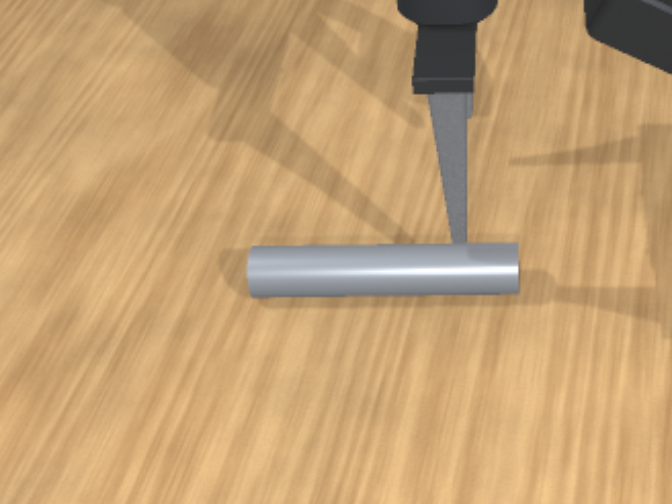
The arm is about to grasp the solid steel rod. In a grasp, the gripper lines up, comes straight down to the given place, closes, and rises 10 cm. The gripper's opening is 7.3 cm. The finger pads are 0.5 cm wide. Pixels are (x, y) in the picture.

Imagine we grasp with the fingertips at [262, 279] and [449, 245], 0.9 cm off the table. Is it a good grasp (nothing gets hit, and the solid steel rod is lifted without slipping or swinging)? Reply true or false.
false
